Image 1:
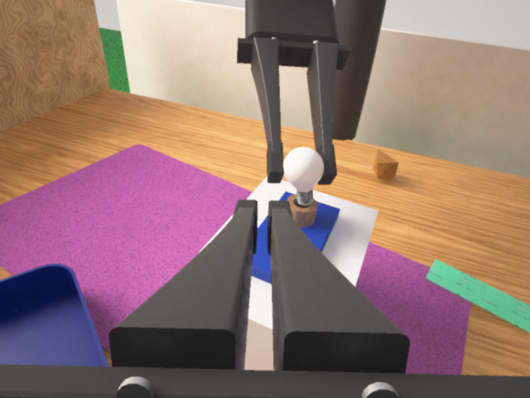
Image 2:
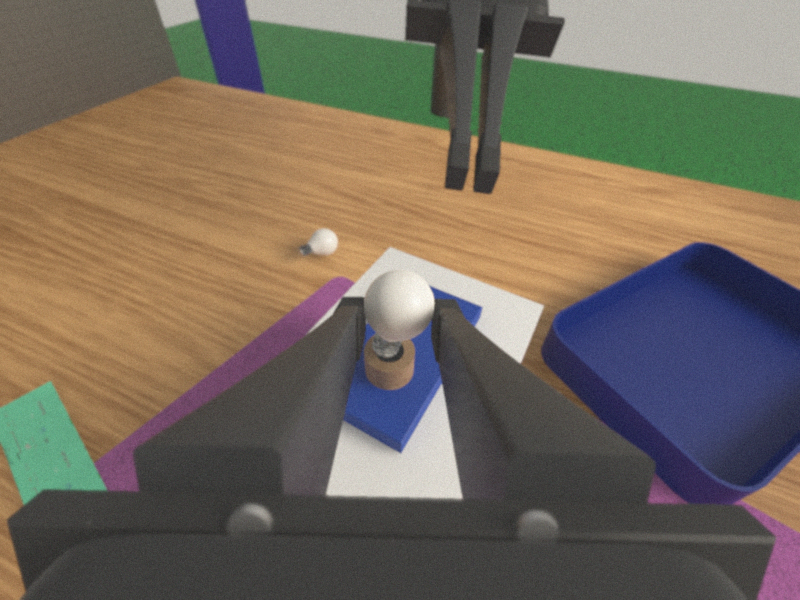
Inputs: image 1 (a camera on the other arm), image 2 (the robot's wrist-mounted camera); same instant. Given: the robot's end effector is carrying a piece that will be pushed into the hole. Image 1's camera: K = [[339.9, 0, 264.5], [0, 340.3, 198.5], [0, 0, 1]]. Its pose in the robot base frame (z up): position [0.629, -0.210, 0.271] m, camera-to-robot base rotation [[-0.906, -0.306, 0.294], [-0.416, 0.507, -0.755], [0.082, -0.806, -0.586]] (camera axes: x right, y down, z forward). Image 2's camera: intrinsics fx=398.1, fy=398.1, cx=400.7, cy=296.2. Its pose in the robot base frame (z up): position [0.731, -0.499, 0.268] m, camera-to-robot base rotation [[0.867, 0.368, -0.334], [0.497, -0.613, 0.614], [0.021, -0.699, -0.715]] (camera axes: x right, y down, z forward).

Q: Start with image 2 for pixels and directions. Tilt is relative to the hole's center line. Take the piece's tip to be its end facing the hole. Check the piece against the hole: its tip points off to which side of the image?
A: Left
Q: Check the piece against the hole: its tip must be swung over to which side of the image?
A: Right
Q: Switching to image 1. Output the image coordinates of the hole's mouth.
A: (302, 202)
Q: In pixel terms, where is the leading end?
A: (305, 200)
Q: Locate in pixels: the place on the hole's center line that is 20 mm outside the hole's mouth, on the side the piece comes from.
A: (306, 179)
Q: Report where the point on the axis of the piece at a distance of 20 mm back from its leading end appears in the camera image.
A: (303, 177)
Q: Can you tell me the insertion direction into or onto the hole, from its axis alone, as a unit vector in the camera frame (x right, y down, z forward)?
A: [-0.08, 0.81, 0.59]
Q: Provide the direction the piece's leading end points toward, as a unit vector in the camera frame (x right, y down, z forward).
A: [0.12, 0.80, 0.59]
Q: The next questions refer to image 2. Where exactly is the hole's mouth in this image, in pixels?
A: (389, 350)
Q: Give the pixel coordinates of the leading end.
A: (385, 346)
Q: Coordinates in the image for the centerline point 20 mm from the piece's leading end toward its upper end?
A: (394, 317)
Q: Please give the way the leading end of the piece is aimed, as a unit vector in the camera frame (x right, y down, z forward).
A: [-0.22, 0.67, 0.71]
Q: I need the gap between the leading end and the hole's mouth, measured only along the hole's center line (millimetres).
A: 2.2 mm
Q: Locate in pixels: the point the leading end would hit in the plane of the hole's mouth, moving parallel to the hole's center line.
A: (385, 349)
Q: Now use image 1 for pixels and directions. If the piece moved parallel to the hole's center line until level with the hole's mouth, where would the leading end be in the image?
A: (304, 203)
